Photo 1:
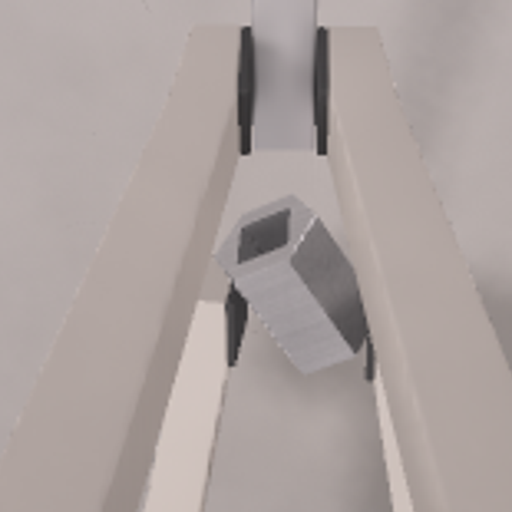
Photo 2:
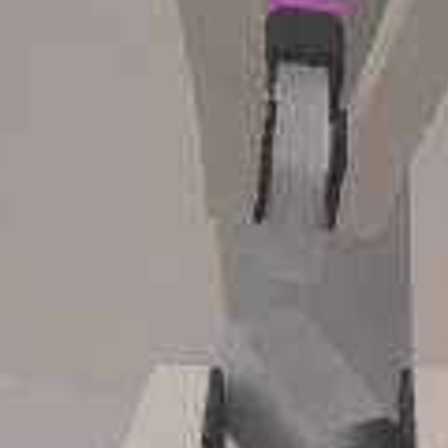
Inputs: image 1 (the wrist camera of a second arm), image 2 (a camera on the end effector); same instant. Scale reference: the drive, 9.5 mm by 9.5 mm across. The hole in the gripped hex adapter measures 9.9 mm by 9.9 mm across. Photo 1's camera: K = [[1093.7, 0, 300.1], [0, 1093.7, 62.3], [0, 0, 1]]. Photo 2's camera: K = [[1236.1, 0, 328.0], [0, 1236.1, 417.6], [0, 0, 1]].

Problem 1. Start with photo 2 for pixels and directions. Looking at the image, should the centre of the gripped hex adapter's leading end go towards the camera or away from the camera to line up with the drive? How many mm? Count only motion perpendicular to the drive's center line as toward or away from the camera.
towards, 3 mm

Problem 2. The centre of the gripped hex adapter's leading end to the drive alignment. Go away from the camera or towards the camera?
towards

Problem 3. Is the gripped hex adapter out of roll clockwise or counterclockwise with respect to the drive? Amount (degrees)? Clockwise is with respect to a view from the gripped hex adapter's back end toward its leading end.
counterclockwise, 2°

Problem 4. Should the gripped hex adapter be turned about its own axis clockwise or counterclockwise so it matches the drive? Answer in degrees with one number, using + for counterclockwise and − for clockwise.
-2

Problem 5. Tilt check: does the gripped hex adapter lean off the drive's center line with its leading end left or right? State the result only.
left

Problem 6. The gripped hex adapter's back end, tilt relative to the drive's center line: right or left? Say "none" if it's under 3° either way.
right

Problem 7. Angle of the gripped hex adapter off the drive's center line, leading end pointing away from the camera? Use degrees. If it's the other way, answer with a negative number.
-2
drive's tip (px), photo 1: (284, 133)
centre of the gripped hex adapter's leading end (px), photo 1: (263, 235)
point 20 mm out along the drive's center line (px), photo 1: (284, 234)
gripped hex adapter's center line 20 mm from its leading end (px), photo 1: (319, 313)
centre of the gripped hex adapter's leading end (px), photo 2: (259, 363)
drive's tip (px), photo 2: (292, 255)
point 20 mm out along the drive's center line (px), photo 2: (288, 333)
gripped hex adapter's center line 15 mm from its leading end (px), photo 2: (309, 430)
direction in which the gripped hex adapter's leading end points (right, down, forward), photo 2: [-0.48, -0.62, 0.62]
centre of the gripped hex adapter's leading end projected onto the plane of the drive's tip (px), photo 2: (266, 271)
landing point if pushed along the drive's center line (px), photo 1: (262, 121)

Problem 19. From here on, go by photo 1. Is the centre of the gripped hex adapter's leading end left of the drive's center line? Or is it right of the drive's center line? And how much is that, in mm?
left, 3 mm
